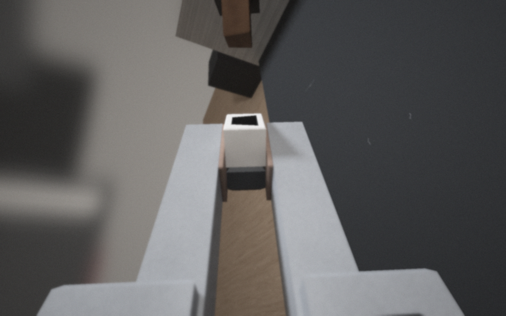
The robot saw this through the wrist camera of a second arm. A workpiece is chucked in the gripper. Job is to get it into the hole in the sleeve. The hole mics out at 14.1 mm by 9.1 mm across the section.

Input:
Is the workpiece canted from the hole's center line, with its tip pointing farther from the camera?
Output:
No
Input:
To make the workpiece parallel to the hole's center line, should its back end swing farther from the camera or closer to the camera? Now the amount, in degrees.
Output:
Closer, 20 deg
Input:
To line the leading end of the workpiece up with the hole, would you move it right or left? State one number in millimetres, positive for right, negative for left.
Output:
1.1
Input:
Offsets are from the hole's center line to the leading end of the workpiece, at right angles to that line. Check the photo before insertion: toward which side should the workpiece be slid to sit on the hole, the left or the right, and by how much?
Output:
The right, 1.1 mm
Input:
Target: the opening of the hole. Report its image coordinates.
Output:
(244, 120)
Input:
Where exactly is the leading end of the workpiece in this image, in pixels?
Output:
(238, 41)
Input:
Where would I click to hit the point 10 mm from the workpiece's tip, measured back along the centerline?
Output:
(236, 6)
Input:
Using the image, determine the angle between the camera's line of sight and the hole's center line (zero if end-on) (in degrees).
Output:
74 deg
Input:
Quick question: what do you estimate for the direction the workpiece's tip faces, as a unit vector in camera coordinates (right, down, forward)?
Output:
[0.05, 1.00, 0.07]
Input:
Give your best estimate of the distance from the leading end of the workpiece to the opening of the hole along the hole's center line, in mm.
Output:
24.8 mm
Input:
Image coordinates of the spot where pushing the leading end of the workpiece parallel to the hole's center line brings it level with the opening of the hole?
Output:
(241, 121)
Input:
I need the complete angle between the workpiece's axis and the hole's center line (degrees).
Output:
20 deg
